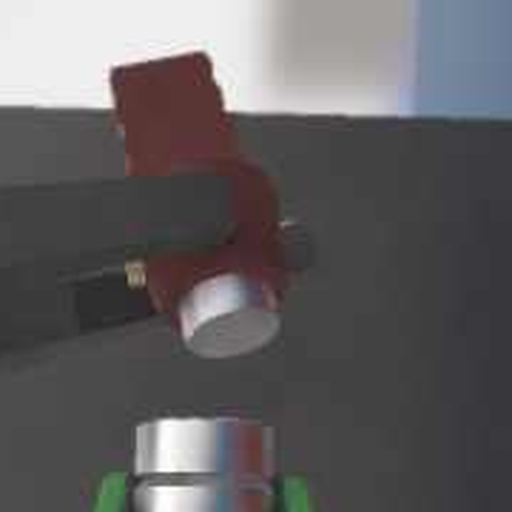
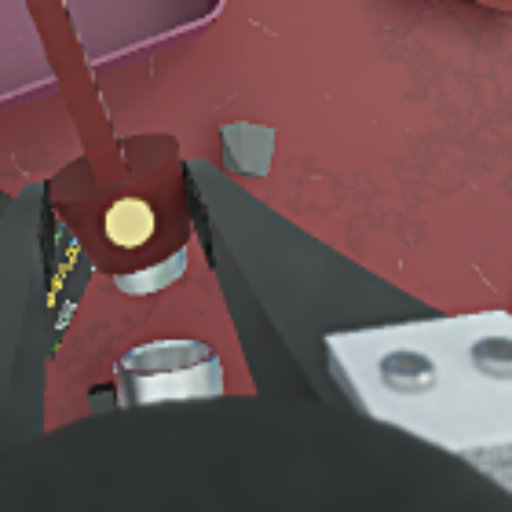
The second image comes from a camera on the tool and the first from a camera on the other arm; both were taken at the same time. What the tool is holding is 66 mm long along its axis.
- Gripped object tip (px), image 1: (234, 334)
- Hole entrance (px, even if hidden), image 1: (204, 428)
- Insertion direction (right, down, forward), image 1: [-0.03, 0.95, -0.31]

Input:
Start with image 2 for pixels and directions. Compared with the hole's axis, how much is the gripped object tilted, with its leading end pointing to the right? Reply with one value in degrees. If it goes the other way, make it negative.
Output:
13

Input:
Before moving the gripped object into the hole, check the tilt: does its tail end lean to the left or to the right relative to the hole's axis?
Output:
Left
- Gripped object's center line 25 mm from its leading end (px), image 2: (110, 163)
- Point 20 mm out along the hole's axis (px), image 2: (150, 252)
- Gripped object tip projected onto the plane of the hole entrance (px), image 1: (234, 428)

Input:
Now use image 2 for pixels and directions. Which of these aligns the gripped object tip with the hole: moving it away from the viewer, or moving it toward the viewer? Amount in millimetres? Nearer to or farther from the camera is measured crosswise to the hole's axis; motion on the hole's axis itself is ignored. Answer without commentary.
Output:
4.5 mm toward

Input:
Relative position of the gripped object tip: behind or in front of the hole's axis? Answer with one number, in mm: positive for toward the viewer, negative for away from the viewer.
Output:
-4.5
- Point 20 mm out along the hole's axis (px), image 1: (206, 304)

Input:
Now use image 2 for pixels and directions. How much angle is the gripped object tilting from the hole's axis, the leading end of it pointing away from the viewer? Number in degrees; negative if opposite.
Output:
14

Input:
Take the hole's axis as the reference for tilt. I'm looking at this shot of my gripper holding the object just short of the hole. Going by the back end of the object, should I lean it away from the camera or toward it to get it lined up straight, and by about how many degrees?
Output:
Away from the camera, 14°
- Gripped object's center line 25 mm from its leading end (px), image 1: (200, 216)
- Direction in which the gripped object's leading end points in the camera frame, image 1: [0.19, 0.83, -0.52]
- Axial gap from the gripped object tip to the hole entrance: 15.0 mm
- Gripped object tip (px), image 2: (153, 272)
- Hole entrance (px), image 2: (165, 355)
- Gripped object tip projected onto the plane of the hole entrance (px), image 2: (163, 347)
